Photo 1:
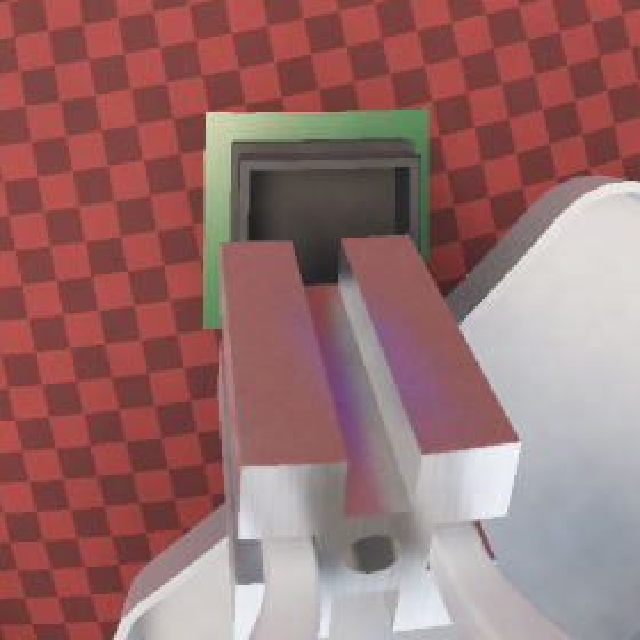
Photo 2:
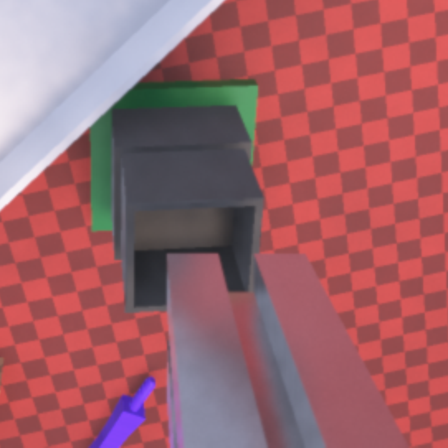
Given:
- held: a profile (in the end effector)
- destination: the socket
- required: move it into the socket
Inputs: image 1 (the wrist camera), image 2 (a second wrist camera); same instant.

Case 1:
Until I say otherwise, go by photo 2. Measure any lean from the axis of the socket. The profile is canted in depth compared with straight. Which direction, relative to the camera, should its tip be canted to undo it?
Toward the camera
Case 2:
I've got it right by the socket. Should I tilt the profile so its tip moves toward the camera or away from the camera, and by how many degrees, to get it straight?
Tip toward the camera, 17.9°
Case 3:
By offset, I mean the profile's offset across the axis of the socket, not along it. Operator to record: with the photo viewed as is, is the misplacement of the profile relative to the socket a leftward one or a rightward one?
Rightward
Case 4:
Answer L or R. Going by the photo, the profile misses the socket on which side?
R
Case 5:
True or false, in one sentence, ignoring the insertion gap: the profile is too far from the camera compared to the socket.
False, it is not too far from the camera.
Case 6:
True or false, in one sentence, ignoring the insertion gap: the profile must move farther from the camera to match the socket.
True, it must move farther from the camera.
